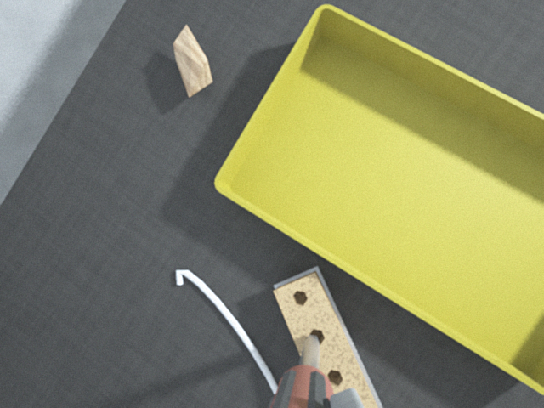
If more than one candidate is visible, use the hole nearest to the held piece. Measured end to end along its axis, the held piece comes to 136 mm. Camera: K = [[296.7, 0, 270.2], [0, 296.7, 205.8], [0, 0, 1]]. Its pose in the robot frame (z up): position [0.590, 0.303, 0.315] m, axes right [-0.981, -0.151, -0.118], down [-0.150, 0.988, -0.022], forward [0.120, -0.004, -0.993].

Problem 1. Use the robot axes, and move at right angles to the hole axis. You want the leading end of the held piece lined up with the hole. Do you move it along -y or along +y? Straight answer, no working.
-y
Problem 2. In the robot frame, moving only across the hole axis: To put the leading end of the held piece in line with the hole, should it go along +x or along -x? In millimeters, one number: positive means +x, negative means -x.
-2.6
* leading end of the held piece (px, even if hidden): x=311, y=342
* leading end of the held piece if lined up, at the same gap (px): x=316, y=337
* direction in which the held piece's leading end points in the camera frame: [0.16, 0.21, 0.96]
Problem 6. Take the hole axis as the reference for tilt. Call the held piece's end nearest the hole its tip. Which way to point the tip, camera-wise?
Toward the camera.
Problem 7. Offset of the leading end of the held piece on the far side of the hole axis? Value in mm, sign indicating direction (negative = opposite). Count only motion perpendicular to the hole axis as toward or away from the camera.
+3.1
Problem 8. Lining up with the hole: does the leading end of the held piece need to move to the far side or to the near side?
near side
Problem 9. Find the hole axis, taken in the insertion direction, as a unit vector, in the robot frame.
[-0.07, 0.11, -0.99]
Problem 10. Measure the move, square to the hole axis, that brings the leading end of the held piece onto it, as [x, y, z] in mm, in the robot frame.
[-2.6, -3.3, -0.2]
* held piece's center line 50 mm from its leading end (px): x=309, y=366
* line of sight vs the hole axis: 15°
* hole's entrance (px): x=316, y=336
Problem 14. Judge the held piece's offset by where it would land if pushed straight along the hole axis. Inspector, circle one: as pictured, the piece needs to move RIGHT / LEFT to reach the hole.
Right
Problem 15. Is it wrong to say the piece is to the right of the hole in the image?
Yes
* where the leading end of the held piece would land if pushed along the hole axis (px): x=312, y=341
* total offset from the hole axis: 4.2 mm
